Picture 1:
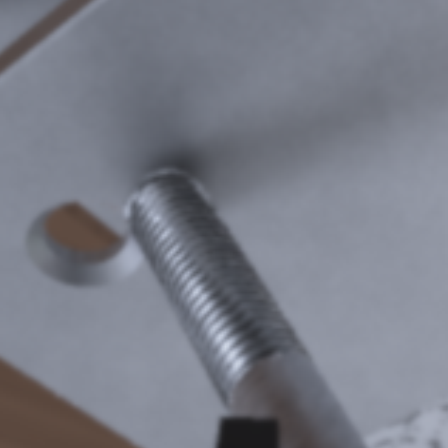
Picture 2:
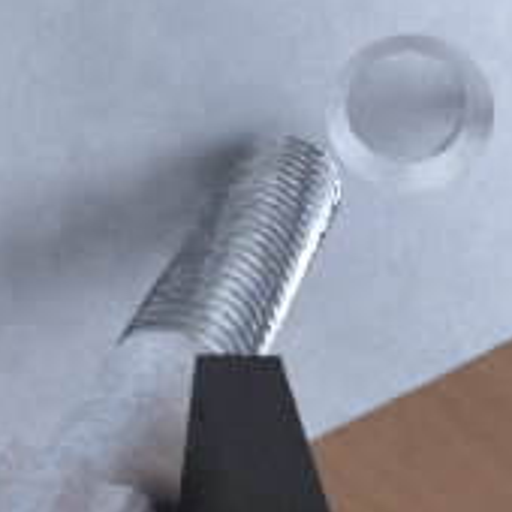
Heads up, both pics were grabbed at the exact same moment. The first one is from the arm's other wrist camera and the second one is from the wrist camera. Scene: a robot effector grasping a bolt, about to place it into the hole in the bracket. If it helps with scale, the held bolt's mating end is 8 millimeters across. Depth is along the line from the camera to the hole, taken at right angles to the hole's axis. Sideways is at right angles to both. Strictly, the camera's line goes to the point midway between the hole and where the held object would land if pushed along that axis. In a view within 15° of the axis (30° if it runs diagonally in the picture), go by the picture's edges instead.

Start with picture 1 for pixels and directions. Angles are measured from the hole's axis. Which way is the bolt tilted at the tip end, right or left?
Left
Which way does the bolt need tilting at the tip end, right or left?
Right
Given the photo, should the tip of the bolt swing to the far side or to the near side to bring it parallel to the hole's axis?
near side
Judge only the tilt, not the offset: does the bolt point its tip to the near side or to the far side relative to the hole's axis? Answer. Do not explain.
far side
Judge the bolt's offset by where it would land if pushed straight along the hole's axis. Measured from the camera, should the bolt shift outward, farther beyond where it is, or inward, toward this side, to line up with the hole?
Outward
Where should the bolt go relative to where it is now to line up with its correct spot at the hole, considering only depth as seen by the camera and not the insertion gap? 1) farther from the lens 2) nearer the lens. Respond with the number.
1
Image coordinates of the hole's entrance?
(86, 245)
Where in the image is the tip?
(164, 205)
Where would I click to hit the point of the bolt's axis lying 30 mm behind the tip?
(279, 401)
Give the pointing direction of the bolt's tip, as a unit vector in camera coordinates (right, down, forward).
[-0.36, -0.67, 0.65]
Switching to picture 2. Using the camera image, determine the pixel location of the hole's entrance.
(409, 113)
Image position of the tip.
(288, 182)
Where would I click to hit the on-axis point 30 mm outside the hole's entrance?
(485, 244)
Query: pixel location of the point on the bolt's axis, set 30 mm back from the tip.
(162, 399)
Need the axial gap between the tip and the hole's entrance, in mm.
1 mm
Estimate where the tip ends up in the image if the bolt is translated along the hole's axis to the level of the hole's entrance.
(287, 177)
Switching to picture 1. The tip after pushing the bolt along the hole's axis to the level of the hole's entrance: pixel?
(163, 195)
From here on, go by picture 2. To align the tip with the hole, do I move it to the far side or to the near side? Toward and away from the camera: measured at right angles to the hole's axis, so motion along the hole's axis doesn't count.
near side
